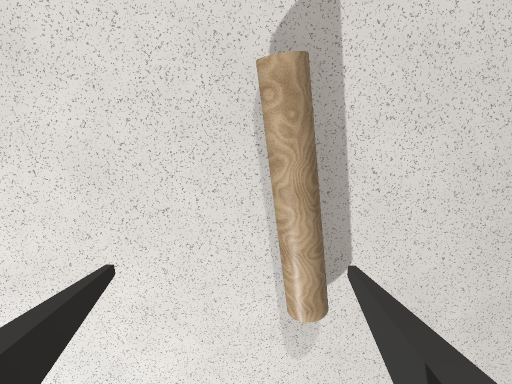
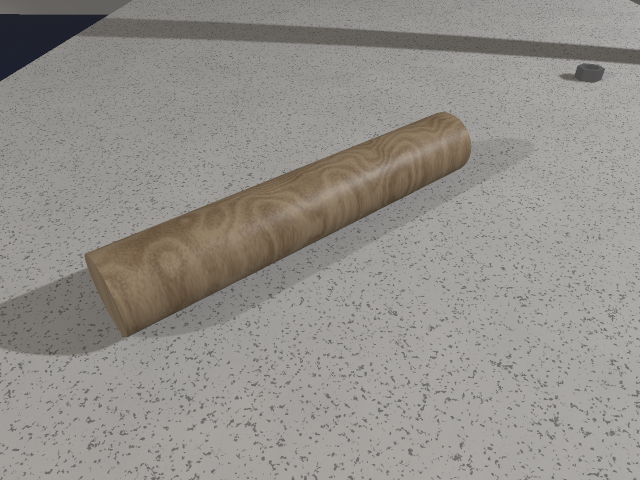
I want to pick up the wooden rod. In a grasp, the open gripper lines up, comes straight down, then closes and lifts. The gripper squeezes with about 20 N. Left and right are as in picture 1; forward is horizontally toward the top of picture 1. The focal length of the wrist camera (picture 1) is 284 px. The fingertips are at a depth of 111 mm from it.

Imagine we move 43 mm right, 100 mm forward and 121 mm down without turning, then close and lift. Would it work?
No.

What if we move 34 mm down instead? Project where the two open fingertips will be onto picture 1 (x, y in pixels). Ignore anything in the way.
(147, 232) and (326, 233)

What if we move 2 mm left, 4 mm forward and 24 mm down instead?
(135, 233) and (329, 234)
